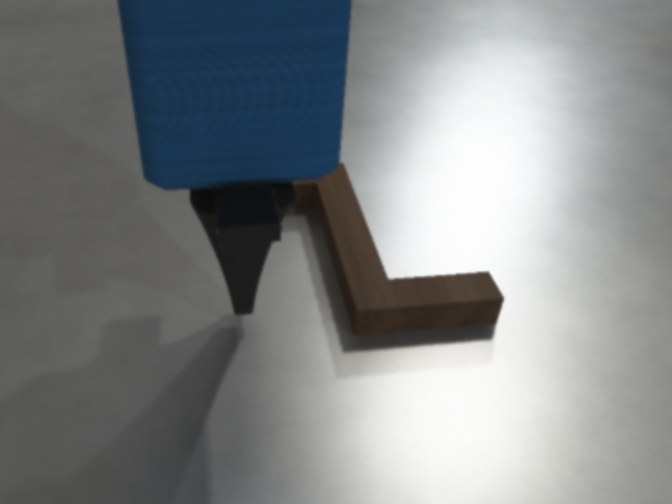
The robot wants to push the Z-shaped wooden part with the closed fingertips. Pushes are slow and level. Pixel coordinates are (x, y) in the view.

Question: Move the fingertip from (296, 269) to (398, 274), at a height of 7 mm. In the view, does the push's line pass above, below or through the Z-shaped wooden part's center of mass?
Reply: Below it

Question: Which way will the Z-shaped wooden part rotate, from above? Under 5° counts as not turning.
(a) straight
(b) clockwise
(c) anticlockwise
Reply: c
